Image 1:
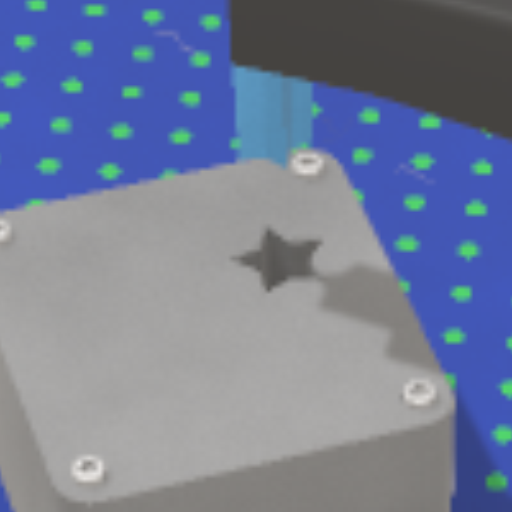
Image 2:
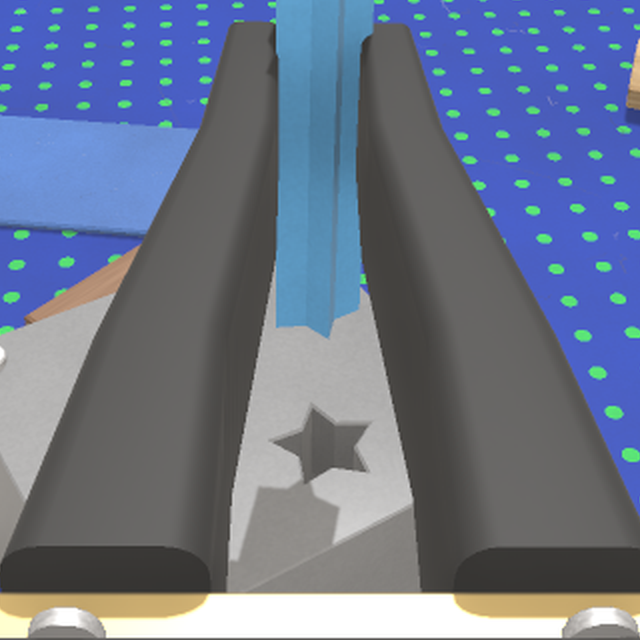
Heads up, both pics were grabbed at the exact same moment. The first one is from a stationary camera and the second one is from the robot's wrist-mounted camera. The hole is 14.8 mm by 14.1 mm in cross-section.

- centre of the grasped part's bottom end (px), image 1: (270, 143)
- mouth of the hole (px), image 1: (282, 258)
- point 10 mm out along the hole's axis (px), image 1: (281, 210)
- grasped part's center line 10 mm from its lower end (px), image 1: (269, 91)
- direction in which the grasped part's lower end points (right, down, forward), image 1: [-0.05, 0.64, 0.77]
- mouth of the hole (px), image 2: (324, 443)
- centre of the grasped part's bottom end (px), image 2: (313, 309)
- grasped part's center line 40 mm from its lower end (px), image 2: (319, 55)
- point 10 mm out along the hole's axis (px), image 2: (326, 394)
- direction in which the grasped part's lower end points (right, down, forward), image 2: [-0.02, 0.84, 0.54]
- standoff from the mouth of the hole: 25.2 mm
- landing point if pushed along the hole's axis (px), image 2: (310, 439)
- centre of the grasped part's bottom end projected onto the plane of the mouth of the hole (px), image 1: (273, 266)
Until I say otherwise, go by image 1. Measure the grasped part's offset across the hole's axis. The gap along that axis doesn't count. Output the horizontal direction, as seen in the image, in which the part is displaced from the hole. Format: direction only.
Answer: left
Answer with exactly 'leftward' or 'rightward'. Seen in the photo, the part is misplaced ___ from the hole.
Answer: leftward
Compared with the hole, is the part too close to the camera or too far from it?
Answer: Too close
